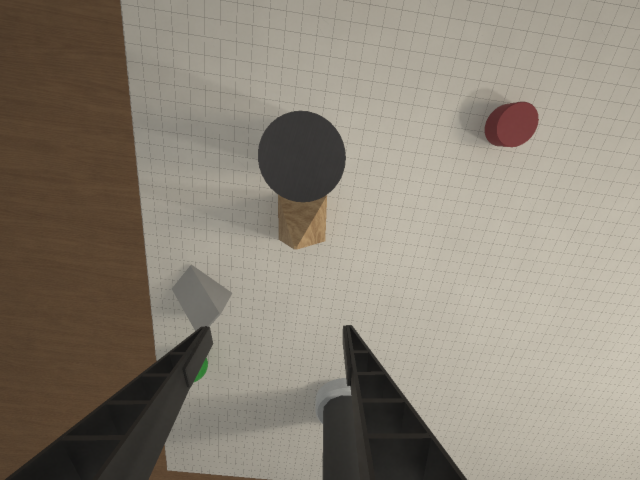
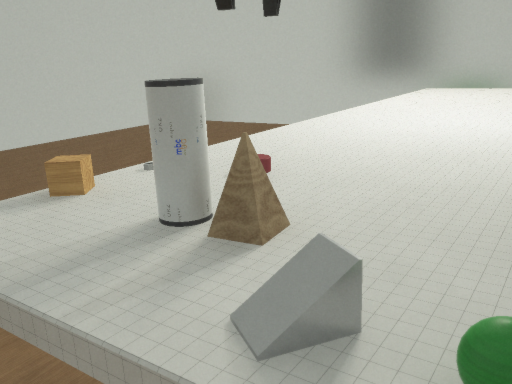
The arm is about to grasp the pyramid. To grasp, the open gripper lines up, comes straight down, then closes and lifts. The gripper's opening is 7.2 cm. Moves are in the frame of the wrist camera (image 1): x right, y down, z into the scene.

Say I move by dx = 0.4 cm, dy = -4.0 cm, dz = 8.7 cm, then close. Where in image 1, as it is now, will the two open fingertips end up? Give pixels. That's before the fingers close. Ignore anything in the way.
(255, 254) and (338, 253)

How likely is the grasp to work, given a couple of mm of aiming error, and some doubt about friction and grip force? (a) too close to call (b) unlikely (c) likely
a

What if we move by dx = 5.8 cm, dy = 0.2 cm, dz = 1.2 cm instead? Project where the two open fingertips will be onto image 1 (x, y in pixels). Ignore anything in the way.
(317, 332) and (439, 330)

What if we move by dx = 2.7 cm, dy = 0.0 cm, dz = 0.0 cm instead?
(261, 335) and (392, 333)
